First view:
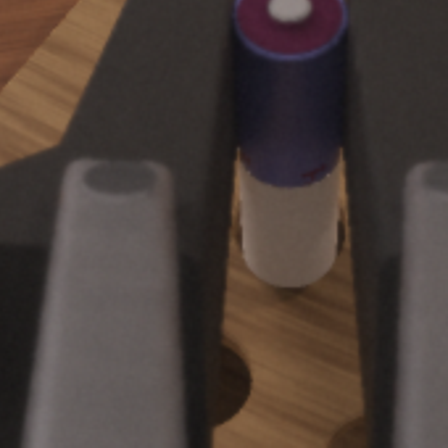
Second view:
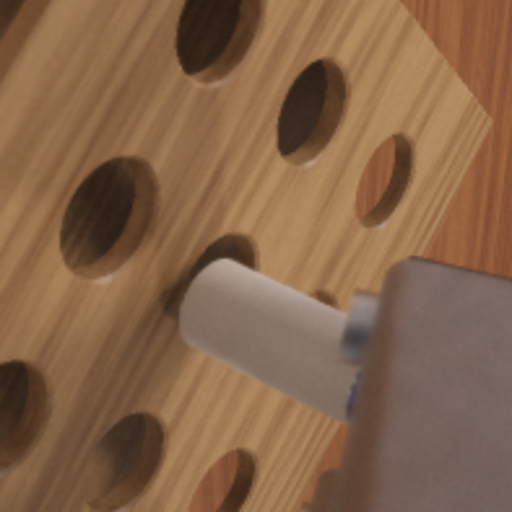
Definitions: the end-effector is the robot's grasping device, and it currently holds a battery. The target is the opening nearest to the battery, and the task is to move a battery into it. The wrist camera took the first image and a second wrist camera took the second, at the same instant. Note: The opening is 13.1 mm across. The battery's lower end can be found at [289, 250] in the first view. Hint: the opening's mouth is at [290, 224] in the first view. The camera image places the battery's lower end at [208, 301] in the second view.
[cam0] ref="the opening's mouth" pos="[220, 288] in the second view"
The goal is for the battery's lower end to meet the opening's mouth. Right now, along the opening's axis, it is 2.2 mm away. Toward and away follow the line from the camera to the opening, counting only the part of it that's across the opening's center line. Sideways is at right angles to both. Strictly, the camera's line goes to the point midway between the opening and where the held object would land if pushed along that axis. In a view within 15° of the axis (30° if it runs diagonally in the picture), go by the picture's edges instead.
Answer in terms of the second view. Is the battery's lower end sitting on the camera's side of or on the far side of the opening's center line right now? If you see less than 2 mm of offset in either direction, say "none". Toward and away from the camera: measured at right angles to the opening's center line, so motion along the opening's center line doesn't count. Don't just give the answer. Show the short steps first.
The second view: tip at [208, 301], opening at [220, 288]
The first view: tip at [289, 250], opening at [290, 224]
Let g be the gap along the axis, d the offset away from the second view's camera, and s the offset downward in the second view
s ≈ 1.9 mm
In the second view it looks -0.5 mm out along the axis: 0.84 g + 0.54 d = -0.5
In the first view it looks -3.0 mm out along the axis: 0.5 g + 0.78 d - 0.37 s = -3.0
Solving: g = 2.2 mm, d = -4.4 mm
Final answer: camera's side
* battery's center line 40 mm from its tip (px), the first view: [289, 40]
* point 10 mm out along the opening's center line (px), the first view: [290, 181]
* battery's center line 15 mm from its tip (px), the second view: [320, 356]
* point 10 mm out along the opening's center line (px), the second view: [290, 323]
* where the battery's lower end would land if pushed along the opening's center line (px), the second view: [193, 293]
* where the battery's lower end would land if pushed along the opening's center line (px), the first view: [289, 258]
